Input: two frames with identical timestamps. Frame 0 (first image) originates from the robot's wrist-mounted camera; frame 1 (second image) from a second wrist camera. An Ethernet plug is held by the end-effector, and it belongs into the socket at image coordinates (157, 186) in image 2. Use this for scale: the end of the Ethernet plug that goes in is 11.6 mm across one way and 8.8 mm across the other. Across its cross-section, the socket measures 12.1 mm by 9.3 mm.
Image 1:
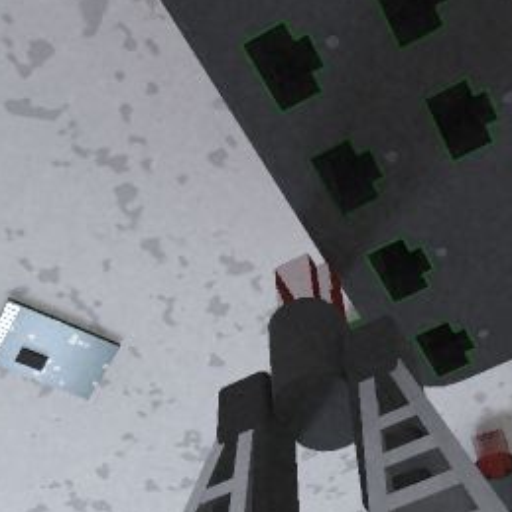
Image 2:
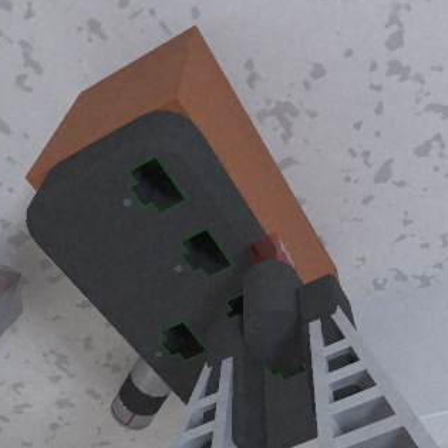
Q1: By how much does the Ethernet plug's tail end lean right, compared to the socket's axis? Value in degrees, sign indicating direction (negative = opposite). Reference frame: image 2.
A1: -1

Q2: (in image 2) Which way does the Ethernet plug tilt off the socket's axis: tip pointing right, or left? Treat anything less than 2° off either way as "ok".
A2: ok

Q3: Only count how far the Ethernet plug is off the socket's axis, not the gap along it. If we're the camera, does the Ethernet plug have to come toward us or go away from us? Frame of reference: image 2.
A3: toward us

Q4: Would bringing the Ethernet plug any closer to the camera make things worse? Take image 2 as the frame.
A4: No

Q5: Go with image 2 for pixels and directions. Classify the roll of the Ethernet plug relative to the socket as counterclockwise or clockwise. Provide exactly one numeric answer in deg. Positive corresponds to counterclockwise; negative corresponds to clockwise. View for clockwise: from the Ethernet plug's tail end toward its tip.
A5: -1

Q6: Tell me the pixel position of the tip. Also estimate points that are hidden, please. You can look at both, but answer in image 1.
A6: (306, 283)

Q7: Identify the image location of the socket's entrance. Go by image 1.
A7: (442, 350)

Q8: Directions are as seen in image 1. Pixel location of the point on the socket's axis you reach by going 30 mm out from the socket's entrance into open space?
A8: (475, 460)

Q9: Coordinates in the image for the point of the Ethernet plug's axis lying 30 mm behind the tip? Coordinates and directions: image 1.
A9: (320, 397)

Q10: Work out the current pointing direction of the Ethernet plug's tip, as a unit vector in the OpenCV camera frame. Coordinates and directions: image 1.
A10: [-0.10, -0.62, 0.78]

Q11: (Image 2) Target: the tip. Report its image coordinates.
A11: (274, 254)

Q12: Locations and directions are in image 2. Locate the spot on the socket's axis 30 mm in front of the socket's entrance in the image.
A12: (140, 256)

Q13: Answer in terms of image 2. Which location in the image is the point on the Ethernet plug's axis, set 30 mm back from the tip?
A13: (278, 330)

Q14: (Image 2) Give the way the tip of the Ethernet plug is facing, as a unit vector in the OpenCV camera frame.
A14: [-0.05, -0.57, 0.82]

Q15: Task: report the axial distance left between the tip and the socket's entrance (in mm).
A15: 2 mm

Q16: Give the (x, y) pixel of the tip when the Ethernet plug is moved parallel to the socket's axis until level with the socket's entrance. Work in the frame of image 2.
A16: (274, 250)

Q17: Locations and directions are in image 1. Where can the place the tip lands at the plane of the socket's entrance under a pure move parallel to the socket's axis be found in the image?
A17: (305, 276)
